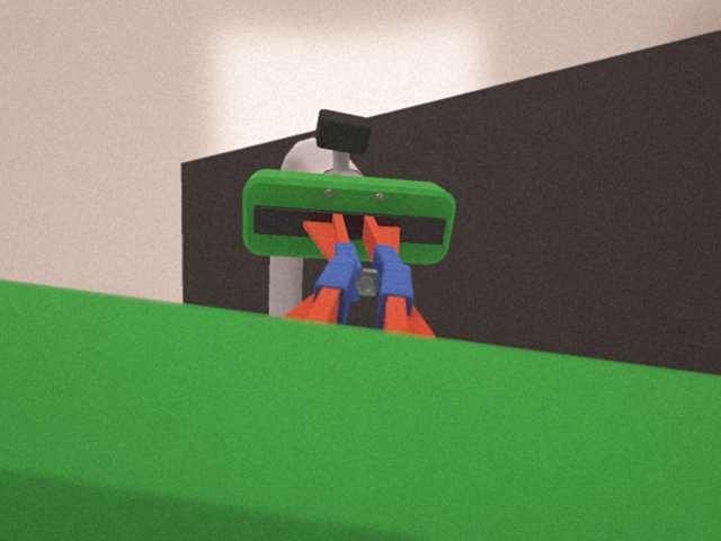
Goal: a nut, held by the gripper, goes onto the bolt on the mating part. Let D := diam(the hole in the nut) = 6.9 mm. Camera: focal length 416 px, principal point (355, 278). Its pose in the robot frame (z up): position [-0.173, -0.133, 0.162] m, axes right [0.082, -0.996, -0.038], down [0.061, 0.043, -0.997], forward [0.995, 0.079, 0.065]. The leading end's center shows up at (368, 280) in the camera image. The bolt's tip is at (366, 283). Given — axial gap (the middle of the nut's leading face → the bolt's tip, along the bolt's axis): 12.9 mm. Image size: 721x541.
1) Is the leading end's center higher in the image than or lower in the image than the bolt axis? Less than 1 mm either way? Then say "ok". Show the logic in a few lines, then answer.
Leading end at (368, 280), bolt at (366, 283)
Gap along the axis ≈ 12.9 mm
Pushed straight on, it lands at (368, 281)
Its miss has a component of 1.5 px toward the top of the picture
Scale that way ≈ 2.31 px/mm
Offset = 1.5 / 2.31 = 0.6 mm
Final answer: ok

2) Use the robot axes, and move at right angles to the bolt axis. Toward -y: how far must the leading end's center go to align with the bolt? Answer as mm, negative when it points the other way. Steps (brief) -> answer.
Move to the right ≈ -1.0 mm, along [0.03, -1.00, -0.04]
Move toward the bottom of the picture ≈ 0.6 mm, along [0.01, 0.04, -1.00]
y: -1.0 × -1.0 + 0.6 × 0.04 = 1.0 mm
Final answer: -1.0

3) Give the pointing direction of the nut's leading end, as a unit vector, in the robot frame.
[0.94, 0.06, 0.33]

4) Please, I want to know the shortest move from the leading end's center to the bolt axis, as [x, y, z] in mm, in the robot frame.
[0.0, 1.0, -0.6]

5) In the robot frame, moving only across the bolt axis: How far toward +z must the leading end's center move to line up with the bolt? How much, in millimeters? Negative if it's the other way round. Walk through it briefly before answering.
Move to the right ≈ -1.0 mm, along [0.03, -1.00, -0.04]
Move toward the bottom of the picture ≈ 0.6 mm, along [0.01, 0.04, -1.00]
z: -1.0 × -0.04 + 0.6 × -1.0 = -0.6 mm
Final answer: -0.6

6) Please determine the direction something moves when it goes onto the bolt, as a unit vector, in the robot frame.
[1.00, 0.03, 0.01]

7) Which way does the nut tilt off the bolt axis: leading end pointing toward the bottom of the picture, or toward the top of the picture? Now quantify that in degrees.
Up, 19 deg

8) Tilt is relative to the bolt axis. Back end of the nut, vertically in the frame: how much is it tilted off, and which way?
19°, down

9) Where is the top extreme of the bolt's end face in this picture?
(366, 276)

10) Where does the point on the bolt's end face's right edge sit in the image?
(373, 283)

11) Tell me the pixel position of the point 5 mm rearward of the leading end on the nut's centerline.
(368, 283)

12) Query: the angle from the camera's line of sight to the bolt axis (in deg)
3 deg

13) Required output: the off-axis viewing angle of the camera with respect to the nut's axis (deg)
16 deg

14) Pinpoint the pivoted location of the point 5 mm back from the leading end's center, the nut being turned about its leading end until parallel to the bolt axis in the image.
(367, 279)

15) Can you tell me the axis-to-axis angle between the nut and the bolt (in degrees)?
19 deg
